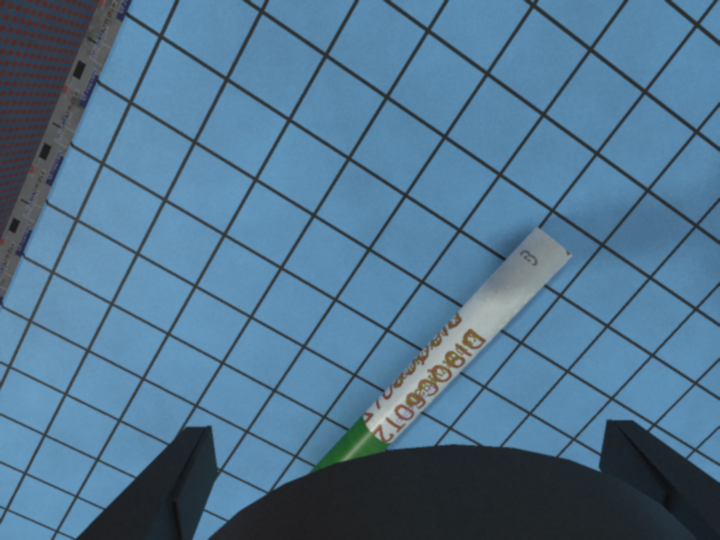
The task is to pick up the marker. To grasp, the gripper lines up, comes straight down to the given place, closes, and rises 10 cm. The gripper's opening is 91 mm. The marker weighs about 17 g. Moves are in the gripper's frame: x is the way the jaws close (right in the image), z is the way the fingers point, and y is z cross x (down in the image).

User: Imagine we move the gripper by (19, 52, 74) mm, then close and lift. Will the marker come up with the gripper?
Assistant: Yes

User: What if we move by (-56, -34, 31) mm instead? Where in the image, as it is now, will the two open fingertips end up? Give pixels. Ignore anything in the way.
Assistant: (29, 273) and (360, 267)

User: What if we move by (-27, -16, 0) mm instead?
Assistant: (89, 392) and (493, 386)

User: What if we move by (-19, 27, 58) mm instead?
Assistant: (217, 405) and (465, 401)

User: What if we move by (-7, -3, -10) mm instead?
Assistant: (169, 470) and (593, 463)

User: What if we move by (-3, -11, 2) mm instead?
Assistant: (196, 404) and (590, 398)

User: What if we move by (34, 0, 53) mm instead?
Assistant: (359, 341) and (627, 337)

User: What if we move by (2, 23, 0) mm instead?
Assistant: (234, 524) and (597, 518)
